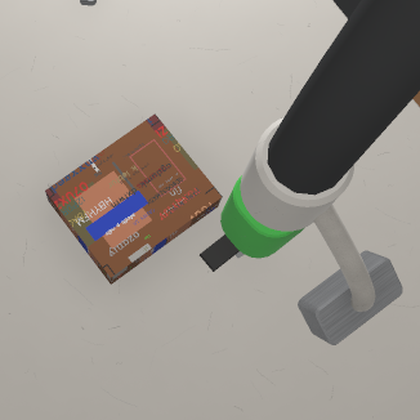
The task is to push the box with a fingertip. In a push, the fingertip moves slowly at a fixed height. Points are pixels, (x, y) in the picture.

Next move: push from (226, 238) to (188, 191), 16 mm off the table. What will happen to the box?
It slides, and turns counterclockwise by about 15° (seen from above).
